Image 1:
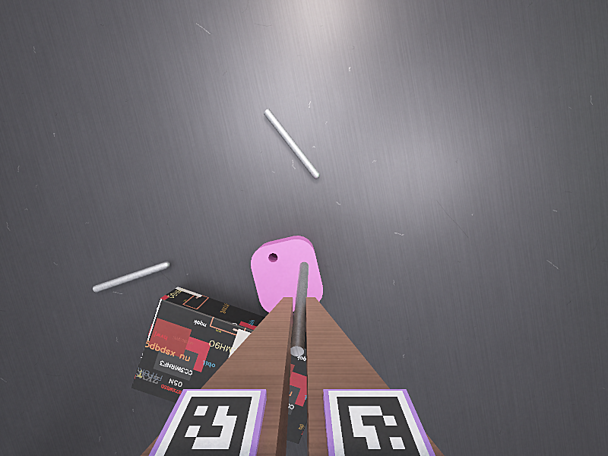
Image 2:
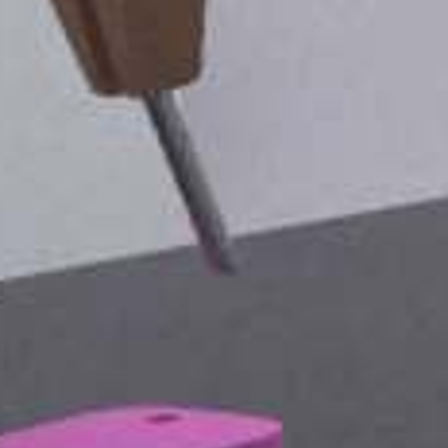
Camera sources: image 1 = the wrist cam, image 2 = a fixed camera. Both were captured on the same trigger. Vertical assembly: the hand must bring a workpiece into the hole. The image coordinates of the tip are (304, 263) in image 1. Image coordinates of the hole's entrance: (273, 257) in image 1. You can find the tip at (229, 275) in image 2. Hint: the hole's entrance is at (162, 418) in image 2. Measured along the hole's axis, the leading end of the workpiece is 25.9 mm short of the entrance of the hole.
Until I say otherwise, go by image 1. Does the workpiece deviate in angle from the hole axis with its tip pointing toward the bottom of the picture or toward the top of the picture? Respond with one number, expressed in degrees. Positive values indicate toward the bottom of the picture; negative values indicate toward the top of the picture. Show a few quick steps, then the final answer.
Tip at (304, 263)
50 mm back along its center line: (297, 339)
If it were straight, that would be at (304, 295)
The difference has a component of 47.3 px toward the bottom of the picture
At about 2.72 px/mm, that's 47.3 / 2.72 = 17.4 mm
Its back end leans asin(17.4 / 50) = 20° that way, so its tip points toward the top of the picture
So: -20
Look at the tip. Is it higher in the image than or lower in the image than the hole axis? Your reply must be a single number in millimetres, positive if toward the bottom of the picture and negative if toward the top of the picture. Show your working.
Tip at (304, 263), hole at (273, 257)
Gap along the axis ≈ 25.9 mm
Pushed straight in, it lands at (304, 254)
Its miss has a component of 3.0 px toward the top of the picture
Scale that way ≈ 1.58 px/mm
Offset = 3.0 / 1.58 = 1.9 mm
So: -1.9
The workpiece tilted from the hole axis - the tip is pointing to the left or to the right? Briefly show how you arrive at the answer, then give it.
Tip at (304, 263)
50 mm back along its center line: (297, 339)
If it were straight, that would be at (304, 295)
The difference has a component of 6.6 px to the left
At about 2.81 px/mm, that's 6.6 / 2.81 = 2.3 mm
Its back end leans asin(2.3 / 50) = 3° that way, so its tip points to the right
So: Right
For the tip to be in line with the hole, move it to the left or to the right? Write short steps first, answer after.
Tip at (304, 263), hole at (273, 257)
Gap along the axis ≈ 25.9 mm
Pushed straight in, it lands at (304, 254)
Its miss has a component of 31.3 px to the right
Scale that way ≈ 1.6 px/mm
Offset = 31.3 / 1.6 = 19.6 mm
So: Left
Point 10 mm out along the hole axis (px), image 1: (271, 261)
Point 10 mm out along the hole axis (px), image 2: (159, 360)
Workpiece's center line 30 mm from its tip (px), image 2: (161, 107)
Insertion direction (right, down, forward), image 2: [0.05, 0.99, 0.12]
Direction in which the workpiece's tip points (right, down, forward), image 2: [0.35, 0.89, 0.28]
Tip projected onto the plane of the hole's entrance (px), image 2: (237, 432)
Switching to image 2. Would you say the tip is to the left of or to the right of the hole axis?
Right
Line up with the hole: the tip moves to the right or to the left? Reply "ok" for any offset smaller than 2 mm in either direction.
Left
